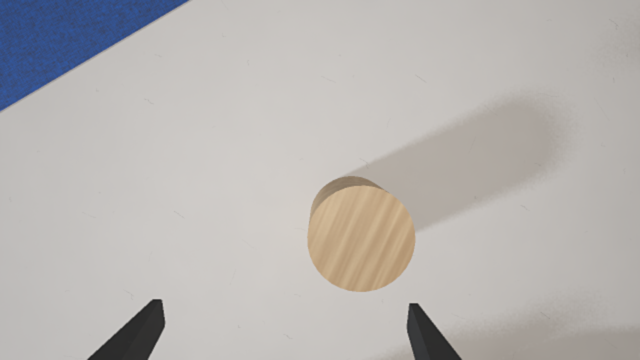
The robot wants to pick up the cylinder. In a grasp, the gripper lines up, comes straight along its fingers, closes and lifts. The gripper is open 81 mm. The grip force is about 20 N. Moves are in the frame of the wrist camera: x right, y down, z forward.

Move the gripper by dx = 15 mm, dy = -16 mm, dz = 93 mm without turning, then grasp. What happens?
A finger hits the cylinder on the way in.

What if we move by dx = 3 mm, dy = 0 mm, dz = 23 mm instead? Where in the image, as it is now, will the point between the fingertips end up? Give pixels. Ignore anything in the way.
(297, 293)

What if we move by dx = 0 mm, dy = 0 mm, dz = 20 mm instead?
(290, 295)

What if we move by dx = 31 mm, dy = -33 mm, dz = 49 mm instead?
(364, 203)

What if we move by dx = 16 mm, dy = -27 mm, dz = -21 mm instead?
(337, 242)
